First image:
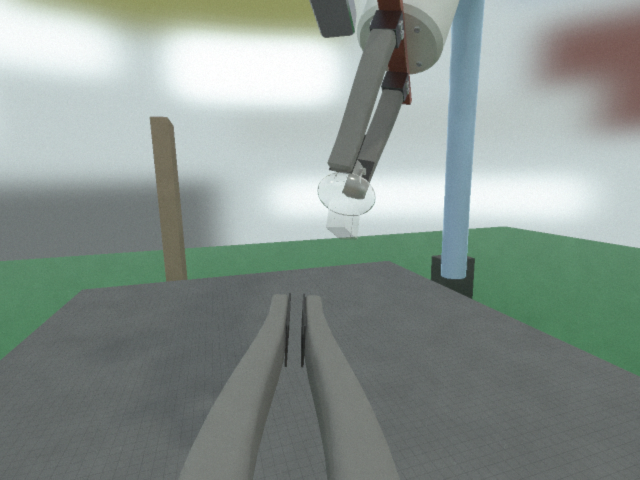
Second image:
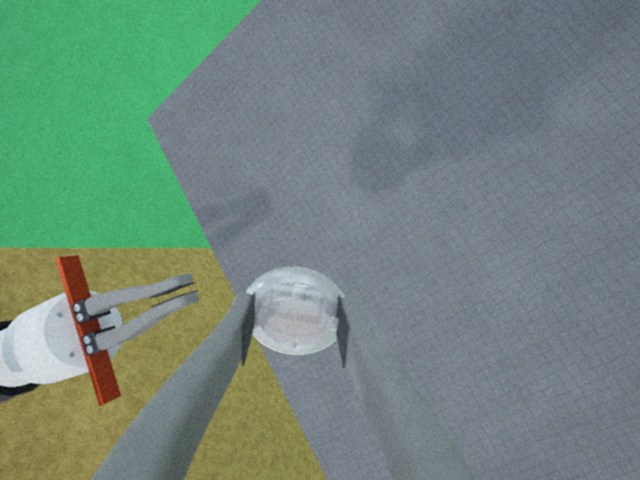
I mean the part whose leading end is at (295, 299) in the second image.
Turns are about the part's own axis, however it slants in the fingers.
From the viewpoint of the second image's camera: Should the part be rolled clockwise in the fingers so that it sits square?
No
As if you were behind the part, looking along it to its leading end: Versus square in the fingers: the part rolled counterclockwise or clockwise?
Clockwise
